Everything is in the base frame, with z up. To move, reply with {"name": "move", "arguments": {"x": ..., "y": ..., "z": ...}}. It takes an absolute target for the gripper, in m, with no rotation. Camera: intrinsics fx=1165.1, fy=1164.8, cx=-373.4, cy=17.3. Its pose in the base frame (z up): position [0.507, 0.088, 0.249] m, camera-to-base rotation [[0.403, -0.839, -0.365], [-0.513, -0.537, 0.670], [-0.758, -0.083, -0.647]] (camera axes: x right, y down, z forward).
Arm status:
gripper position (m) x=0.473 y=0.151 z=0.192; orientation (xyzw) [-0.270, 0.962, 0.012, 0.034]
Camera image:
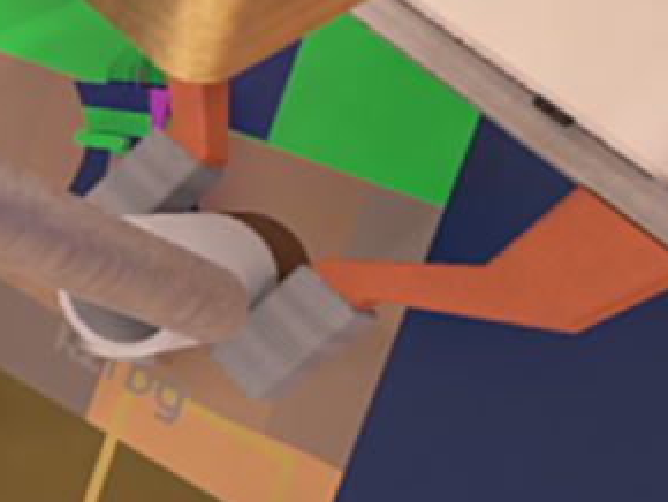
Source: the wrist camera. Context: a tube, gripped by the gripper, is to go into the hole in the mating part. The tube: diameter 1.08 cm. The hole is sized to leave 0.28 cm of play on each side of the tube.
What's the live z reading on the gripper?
0.192

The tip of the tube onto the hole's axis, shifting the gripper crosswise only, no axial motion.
{"name": "move", "arguments": {"x": 0.466, "y": 0.162, "z": 0.192}}
